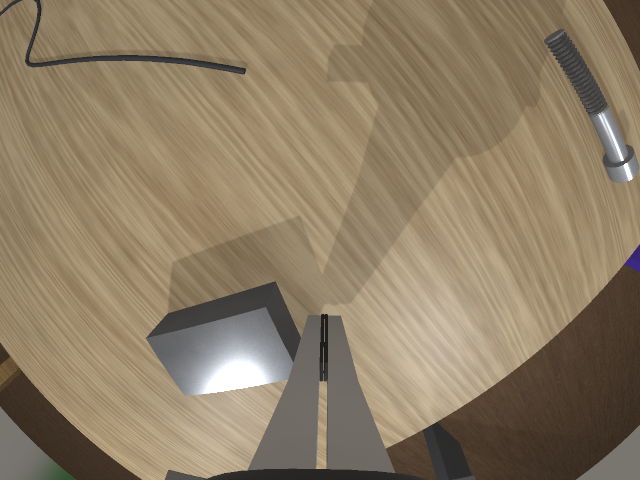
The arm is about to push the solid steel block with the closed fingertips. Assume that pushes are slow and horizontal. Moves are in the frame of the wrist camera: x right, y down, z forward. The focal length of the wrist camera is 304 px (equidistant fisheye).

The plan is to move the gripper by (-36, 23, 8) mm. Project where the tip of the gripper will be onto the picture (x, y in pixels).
(260, 357)

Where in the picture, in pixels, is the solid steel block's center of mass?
(225, 343)

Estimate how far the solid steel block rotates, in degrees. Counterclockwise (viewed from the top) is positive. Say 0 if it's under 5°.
-28

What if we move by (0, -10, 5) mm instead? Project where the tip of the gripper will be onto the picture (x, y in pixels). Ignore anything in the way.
(324, 302)

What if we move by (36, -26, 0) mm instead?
(394, 273)

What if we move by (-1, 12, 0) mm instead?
(322, 345)
